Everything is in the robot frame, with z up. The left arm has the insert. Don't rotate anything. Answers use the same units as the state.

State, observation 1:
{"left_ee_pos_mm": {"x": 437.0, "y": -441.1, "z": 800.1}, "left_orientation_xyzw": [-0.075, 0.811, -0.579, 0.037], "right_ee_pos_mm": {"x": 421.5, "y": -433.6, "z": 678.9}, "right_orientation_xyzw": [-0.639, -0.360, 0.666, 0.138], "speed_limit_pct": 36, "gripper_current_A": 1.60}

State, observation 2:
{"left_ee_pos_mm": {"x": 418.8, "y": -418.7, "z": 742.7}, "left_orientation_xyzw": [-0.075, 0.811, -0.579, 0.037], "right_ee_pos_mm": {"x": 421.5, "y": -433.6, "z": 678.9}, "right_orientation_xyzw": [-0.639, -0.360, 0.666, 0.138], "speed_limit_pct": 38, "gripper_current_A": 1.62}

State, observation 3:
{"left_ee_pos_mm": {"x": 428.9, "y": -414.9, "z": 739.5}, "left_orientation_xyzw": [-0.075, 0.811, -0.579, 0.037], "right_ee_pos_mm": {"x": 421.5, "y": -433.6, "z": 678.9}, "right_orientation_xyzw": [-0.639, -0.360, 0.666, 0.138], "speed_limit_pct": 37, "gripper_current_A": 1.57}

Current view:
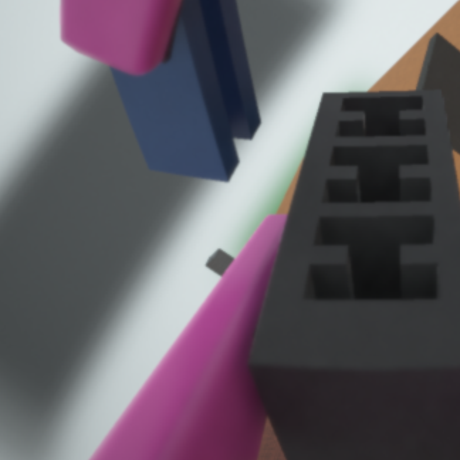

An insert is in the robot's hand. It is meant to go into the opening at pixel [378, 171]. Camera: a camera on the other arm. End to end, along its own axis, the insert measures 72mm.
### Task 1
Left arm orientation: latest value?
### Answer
[-0.075, 0.811, -0.579, 0.037]
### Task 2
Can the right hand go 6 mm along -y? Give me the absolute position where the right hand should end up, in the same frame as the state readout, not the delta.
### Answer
{"x": 421.5, "y": -439.6, "z": 678.9}
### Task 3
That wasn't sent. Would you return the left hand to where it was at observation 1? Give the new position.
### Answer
{"x": 437.0, "y": -441.1, "z": 800.1}
